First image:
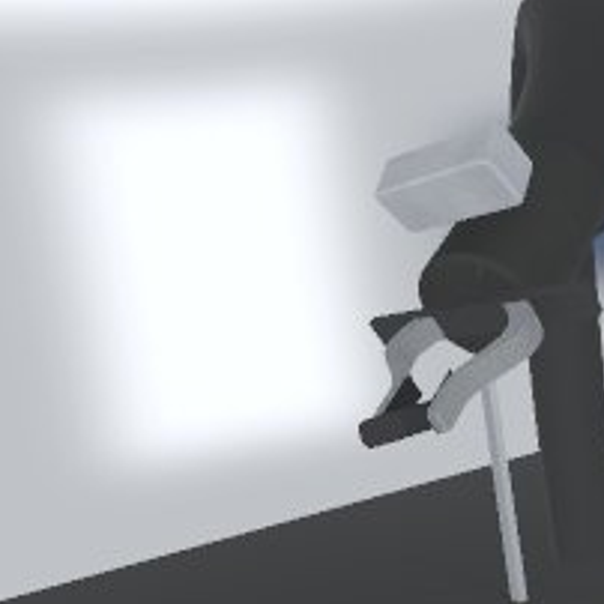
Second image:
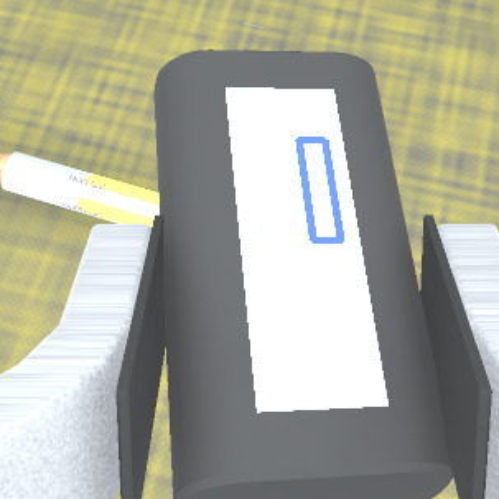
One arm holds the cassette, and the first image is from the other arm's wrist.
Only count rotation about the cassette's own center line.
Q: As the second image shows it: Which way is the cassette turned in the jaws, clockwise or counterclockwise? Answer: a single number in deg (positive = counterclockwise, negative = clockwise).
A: -10
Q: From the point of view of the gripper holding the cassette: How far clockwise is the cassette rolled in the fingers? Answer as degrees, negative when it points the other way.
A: +10
